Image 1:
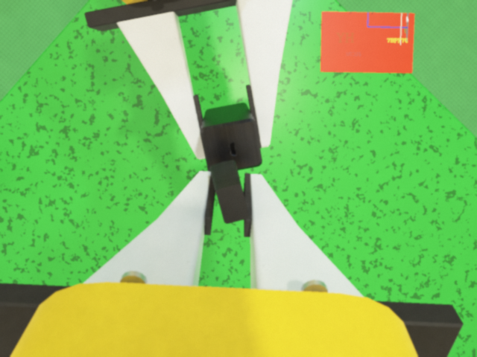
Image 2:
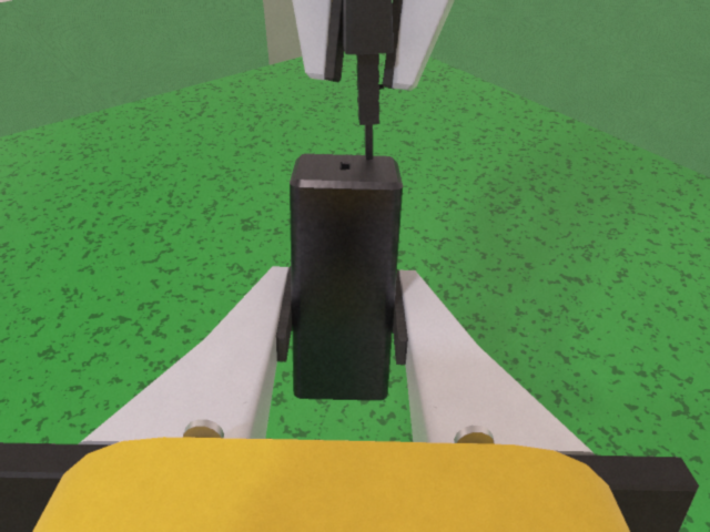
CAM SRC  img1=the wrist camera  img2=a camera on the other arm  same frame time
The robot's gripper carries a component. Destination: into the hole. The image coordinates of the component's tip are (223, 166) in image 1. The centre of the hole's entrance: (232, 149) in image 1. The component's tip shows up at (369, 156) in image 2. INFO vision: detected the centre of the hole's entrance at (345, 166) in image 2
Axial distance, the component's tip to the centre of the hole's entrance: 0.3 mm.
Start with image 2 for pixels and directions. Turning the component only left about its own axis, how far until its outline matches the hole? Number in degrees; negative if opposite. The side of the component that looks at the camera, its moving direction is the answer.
+2.9
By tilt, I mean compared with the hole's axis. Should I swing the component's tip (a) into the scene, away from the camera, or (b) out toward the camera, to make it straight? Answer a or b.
b
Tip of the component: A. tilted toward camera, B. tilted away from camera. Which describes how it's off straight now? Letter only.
B
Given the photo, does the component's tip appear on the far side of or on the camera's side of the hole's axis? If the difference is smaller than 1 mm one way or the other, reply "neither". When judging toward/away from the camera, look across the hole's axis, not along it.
far side
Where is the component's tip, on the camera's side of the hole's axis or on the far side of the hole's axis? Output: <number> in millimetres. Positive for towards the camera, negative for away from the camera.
-6.2
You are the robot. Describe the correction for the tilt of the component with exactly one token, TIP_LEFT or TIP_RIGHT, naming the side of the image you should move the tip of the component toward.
TIP_LEFT
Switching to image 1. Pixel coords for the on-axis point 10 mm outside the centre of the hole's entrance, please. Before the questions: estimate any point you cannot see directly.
(233, 155)
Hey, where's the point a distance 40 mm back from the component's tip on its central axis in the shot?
(230, 196)
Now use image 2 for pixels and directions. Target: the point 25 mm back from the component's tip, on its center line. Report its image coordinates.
(367, 31)
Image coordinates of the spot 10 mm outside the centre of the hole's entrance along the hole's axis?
(346, 116)
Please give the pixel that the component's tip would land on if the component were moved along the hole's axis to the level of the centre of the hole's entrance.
(369, 157)
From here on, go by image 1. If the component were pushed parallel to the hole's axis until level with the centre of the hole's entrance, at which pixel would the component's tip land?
(223, 166)
